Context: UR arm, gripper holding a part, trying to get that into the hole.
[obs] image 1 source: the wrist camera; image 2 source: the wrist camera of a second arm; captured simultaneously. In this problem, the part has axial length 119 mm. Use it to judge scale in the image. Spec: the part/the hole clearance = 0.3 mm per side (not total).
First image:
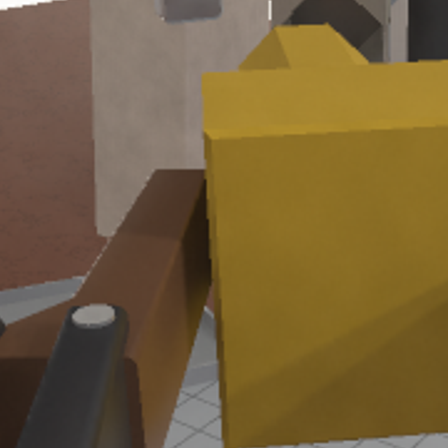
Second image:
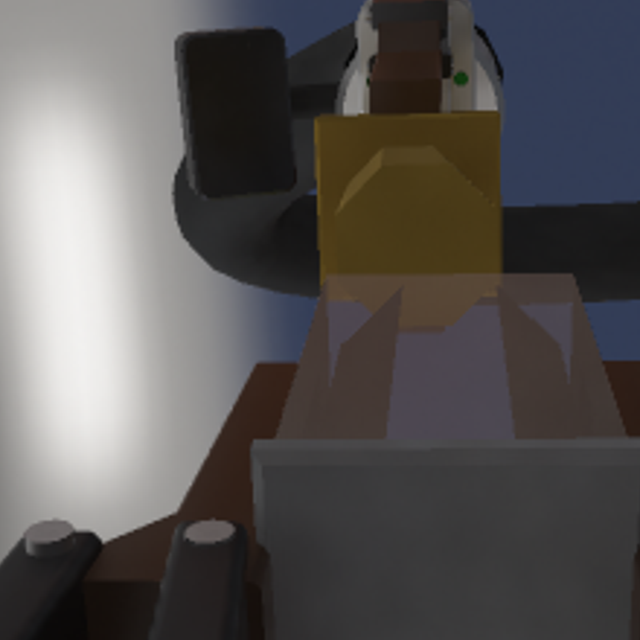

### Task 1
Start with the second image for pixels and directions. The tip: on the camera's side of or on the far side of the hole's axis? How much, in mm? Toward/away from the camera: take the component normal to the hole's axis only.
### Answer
camera's side, 4 mm

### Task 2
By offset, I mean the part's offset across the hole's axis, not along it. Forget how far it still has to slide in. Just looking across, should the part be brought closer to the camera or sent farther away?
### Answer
farther away

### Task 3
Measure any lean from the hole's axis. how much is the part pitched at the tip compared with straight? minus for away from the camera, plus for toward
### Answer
+8.5°

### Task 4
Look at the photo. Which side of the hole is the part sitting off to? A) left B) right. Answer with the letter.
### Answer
A

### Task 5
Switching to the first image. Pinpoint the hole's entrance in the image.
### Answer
(330, 49)

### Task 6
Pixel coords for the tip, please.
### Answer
(303, 88)

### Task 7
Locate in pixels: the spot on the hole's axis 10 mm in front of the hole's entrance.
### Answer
(329, 58)

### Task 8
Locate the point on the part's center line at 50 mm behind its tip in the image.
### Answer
(327, 146)

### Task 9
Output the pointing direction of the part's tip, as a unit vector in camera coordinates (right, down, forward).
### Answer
[-0.10, -0.28, 0.96]

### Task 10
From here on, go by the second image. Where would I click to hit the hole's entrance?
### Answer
(449, 388)

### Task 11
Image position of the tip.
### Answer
(417, 246)

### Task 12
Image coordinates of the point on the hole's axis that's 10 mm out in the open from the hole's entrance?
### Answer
(449, 363)

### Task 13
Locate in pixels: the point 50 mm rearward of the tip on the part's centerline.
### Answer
(412, 220)

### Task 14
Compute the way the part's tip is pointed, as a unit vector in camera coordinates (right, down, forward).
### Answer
[0.00, 0.19, -0.98]

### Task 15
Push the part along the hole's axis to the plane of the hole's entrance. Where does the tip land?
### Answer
(408, 358)

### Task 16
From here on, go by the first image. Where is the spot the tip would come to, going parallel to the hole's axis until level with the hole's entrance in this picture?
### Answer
(314, 30)

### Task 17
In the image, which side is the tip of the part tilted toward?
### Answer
Left

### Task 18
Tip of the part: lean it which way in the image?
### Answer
Right

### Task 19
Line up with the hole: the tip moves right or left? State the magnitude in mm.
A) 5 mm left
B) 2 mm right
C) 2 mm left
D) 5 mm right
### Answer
D
